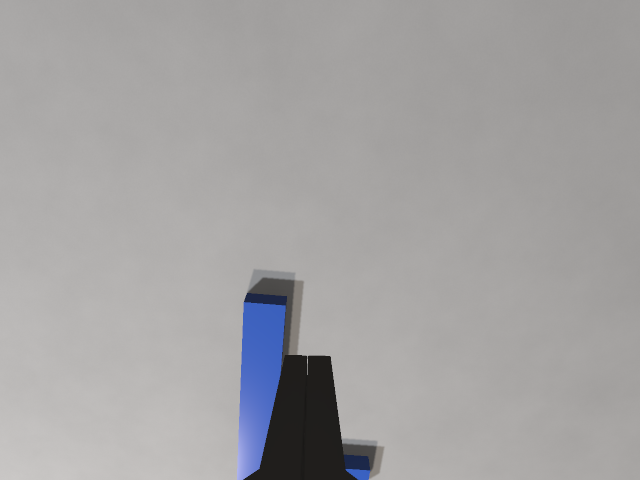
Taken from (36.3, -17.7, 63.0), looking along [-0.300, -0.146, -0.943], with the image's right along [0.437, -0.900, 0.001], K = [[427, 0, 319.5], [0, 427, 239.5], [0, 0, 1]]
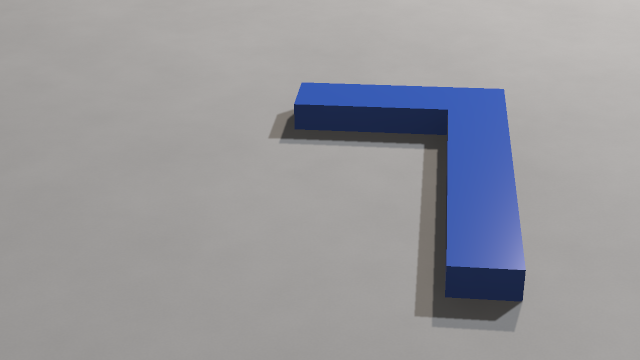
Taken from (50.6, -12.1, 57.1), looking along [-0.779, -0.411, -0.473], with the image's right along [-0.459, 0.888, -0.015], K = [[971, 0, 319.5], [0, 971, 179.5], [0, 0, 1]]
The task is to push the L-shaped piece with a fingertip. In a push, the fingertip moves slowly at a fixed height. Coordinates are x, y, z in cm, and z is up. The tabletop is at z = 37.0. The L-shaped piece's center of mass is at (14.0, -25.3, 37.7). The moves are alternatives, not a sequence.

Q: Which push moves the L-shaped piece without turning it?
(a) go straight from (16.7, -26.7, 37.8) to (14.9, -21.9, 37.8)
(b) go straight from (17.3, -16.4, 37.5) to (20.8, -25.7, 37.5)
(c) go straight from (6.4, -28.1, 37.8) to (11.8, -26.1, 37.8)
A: (c)

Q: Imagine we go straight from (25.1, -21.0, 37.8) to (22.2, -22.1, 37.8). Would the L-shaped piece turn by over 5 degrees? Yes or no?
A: No

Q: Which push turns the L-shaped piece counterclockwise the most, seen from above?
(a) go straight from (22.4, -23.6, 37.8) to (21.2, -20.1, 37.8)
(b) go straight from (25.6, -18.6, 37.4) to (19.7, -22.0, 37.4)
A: (a)
